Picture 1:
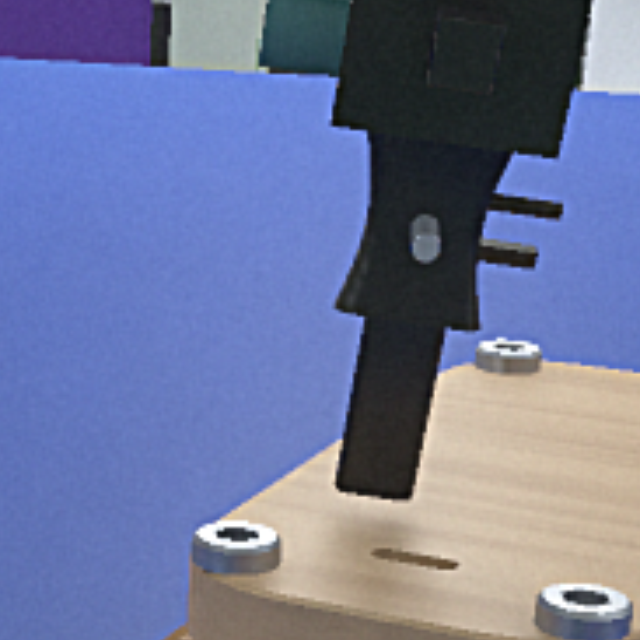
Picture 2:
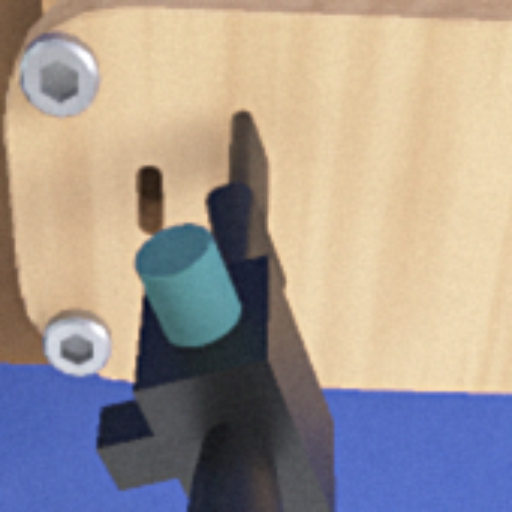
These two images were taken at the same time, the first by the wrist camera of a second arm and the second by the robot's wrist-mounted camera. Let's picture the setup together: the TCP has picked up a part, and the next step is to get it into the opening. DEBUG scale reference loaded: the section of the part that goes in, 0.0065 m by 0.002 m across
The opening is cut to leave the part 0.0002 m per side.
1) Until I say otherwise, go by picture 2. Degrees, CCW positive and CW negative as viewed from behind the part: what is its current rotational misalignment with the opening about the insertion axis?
20°
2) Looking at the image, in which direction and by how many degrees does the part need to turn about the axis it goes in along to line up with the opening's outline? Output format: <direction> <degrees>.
clockwise 20
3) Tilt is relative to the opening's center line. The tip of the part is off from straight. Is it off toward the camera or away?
toward
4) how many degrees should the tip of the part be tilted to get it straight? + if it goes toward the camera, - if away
-6°
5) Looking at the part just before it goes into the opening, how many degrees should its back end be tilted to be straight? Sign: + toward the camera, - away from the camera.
+6°
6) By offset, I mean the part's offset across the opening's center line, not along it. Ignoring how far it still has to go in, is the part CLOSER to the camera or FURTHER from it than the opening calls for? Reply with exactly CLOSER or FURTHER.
CLOSER
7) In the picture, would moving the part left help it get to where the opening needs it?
Yes
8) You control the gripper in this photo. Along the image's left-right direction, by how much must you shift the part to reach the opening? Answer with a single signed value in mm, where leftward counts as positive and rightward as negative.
+8.8 mm
